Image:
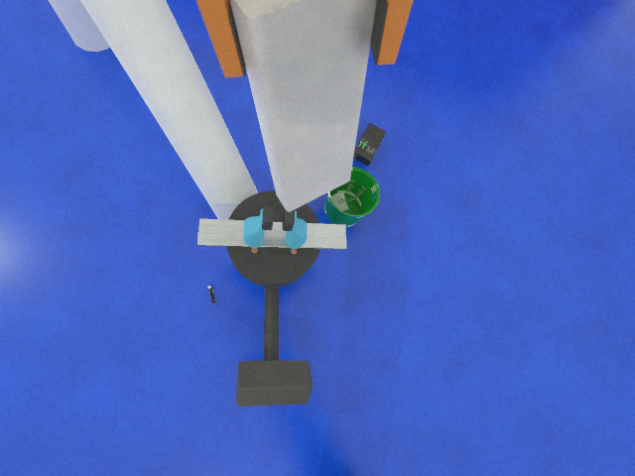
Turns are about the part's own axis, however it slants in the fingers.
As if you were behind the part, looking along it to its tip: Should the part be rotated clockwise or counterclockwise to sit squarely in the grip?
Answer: Clockwise
